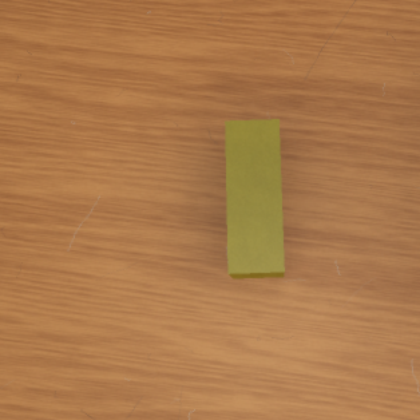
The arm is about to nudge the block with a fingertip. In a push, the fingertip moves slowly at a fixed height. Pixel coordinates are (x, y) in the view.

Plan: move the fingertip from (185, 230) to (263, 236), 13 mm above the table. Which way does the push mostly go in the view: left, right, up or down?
right

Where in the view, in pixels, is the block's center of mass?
(255, 201)

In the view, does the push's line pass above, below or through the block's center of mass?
Below it

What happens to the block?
It slides, and turns counterclockwise by about 30° (seen from above).
